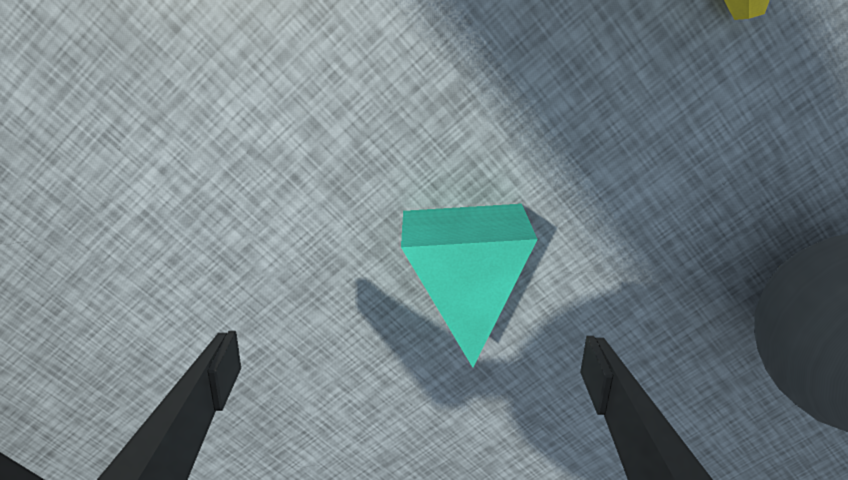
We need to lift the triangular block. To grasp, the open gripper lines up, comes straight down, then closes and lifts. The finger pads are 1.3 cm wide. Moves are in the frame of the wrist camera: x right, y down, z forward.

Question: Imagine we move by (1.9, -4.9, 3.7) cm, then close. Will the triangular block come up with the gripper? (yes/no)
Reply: no

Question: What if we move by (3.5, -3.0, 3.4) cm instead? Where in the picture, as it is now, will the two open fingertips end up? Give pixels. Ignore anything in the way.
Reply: (373, 242) and (656, 247)

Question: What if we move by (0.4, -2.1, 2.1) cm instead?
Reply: (274, 269) and (577, 273)

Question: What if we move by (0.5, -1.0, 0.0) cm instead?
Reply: (255, 314) and (598, 318)

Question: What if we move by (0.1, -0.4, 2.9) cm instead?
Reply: (271, 321) and (562, 325)

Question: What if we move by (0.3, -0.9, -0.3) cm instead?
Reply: (245, 319) and (595, 324)

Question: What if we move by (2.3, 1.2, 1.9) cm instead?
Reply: (331, 375) and (638, 379)

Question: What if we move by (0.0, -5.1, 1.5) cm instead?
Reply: (254, 173) and (569, 178)
